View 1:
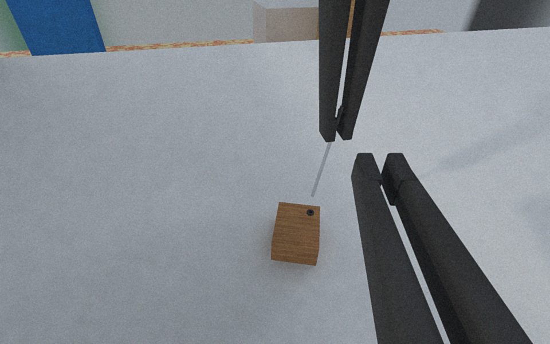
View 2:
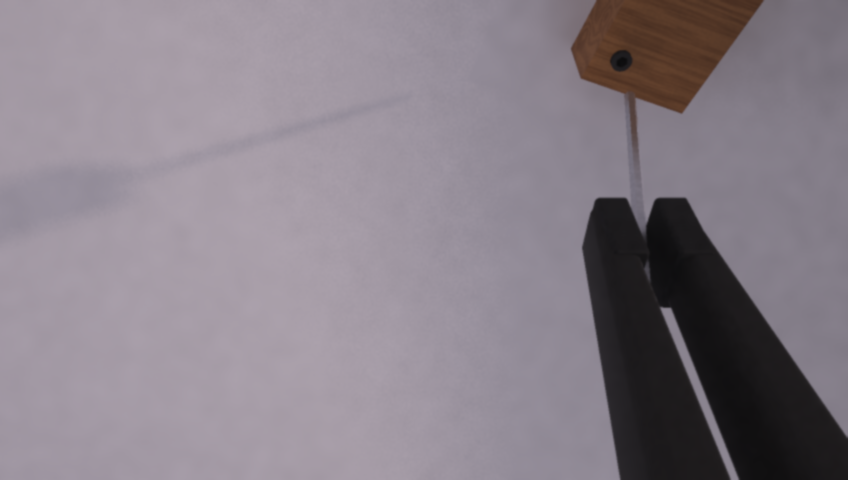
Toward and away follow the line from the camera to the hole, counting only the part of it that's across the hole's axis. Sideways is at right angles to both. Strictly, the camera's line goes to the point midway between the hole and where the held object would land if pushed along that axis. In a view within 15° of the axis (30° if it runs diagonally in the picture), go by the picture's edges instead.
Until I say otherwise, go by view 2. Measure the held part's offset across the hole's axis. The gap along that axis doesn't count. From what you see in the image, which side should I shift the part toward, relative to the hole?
The right
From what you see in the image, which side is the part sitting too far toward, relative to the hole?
The left
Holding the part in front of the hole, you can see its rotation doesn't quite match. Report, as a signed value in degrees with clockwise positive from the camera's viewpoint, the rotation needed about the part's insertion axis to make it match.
+19 degrees
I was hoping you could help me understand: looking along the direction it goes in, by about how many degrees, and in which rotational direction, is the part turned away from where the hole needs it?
19° counterclockwise
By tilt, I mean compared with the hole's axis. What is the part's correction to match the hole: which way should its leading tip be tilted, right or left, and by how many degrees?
Left, 9 degrees
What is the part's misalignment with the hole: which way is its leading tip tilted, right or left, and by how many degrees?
Right, 9 degrees
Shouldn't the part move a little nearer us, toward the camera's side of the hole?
Yes
